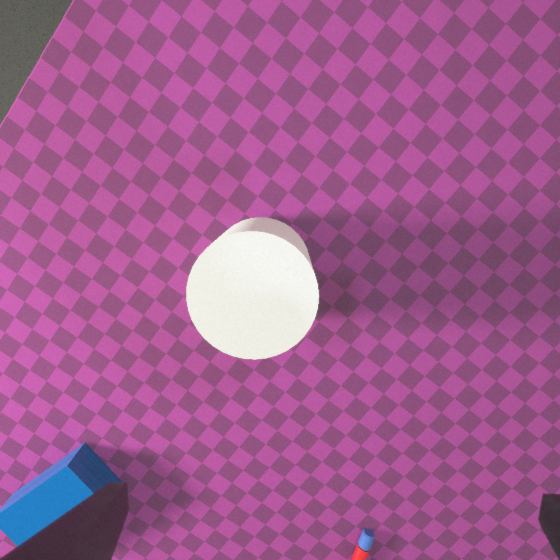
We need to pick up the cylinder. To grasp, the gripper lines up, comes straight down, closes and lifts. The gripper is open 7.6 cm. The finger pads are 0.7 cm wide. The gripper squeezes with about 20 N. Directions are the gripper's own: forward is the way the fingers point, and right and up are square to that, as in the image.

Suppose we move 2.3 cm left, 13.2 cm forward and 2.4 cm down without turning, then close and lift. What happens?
It slips out as the fingers close.

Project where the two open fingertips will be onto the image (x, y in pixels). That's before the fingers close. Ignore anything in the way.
(178, 346) and (332, 349)

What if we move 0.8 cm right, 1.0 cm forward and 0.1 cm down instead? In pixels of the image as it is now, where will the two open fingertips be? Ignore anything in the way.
(184, 468) and (551, 477)

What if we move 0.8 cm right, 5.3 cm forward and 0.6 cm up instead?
(216, 353) and (470, 359)

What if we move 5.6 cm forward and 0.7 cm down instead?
(192, 387) and (434, 393)

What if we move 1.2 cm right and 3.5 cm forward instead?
(219, 402) and (509, 409)

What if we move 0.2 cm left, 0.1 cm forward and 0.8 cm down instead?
(123, 528) and (522, 538)
